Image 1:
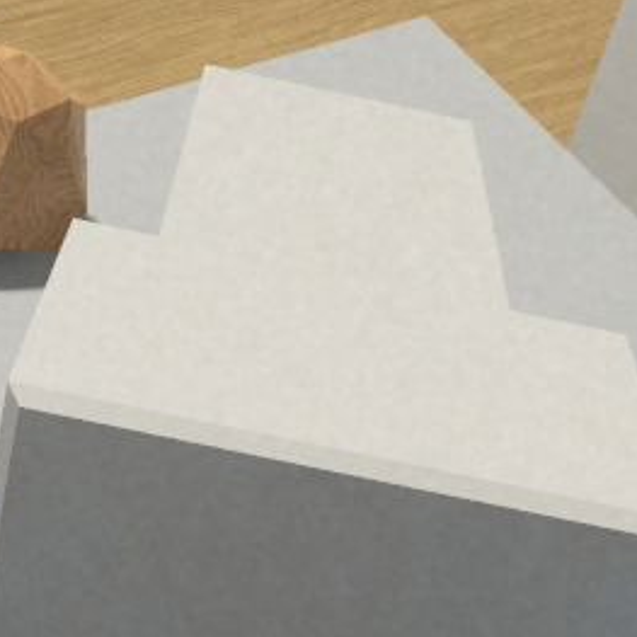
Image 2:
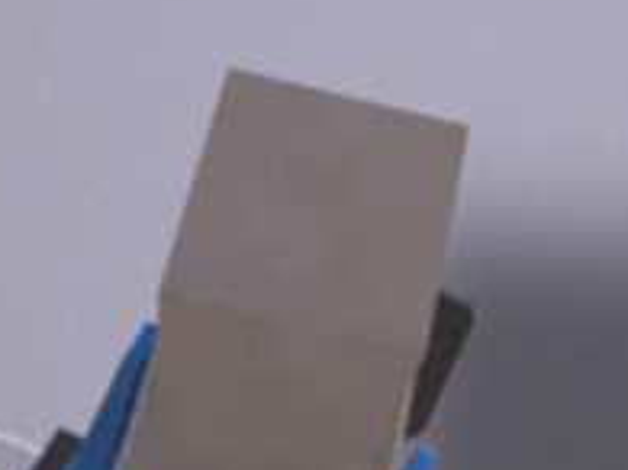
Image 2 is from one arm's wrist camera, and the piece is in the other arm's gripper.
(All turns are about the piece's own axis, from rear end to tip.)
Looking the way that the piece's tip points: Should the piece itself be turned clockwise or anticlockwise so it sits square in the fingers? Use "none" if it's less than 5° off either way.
Anticlockwise
